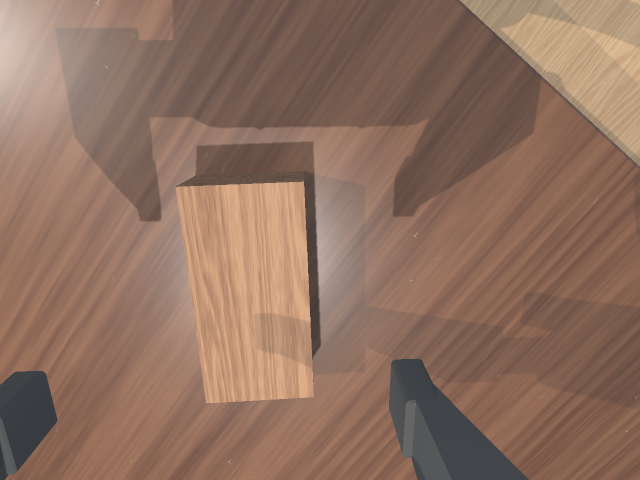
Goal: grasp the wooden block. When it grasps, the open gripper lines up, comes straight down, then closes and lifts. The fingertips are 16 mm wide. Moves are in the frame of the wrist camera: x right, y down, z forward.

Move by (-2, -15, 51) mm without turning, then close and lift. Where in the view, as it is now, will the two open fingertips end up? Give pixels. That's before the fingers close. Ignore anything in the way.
(128, 314) and (363, 307)

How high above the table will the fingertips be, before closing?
45 mm

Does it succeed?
No

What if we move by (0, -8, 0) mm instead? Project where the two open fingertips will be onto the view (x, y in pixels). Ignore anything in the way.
(52, 369) and (389, 358)

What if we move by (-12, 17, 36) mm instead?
(83, 405) and (343, 396)
